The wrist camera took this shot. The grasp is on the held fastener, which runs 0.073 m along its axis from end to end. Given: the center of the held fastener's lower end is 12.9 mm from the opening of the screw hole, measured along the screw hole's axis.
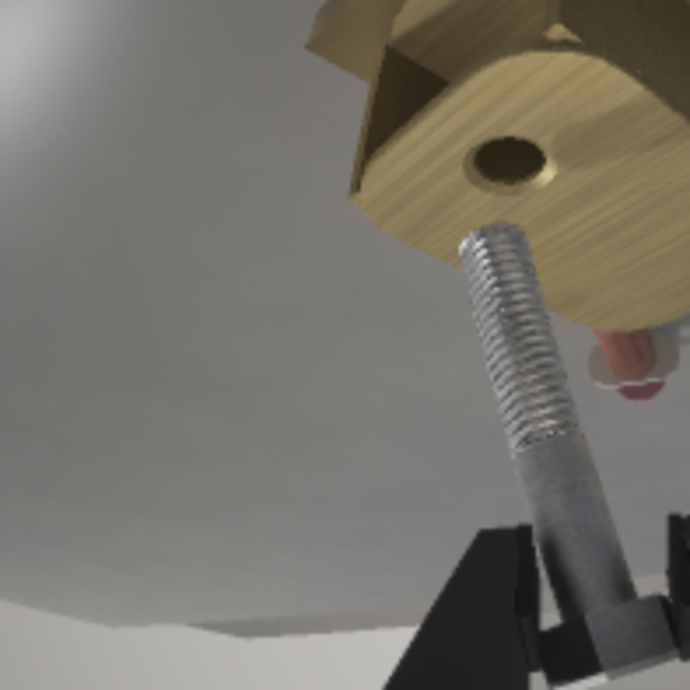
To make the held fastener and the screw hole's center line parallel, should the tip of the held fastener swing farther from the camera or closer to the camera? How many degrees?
Farther, 2°

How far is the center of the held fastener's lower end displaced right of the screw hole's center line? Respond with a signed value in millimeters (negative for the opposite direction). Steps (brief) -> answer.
Tip at (492, 241), screw hole at (509, 167)
Gap along the axis ≈ 12.9 mm
Pushed straight in, it lands at (495, 183)
Its miss has a component of 13.7 px left
Scale that way ≈ 5.67 px/mm
Offset = 13.7 / 5.67 = 2.4 mm
So: -2.4

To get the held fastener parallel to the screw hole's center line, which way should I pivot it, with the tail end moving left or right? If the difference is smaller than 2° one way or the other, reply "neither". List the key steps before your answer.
Tip at (492, 241)
50 mm back along its center line: (572, 525)
If it were straight, that would be at (490, 533)
The difference has a component of 82.9 px right
At about 6.89 px/mm, that's 82.9 / 6.89 = 12.0 mm
Its tail end leans asin(12.0 / 50) = 14° that way, so its tip points left
So: Left

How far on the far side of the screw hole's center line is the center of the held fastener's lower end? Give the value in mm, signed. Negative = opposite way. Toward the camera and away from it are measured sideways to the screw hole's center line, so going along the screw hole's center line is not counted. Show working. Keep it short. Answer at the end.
Tip at (492, 241), screw hole at (509, 167)
Gap along the axis ≈ 12.9 mm
Pushed straight in, it lands at (495, 183)
Its miss has a component of 16.6 px farther from the camera
Scale that way ≈ 3.67 px/mm
Offset = 16.6 / 3.67 = 4.5 mm
So: 4.5

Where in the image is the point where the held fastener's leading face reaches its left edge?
(459, 248)

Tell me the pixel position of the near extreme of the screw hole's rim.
(511, 142)

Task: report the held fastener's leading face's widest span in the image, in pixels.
68 px

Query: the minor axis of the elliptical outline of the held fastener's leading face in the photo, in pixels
36 px

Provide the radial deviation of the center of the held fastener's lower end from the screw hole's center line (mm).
5.1 mm
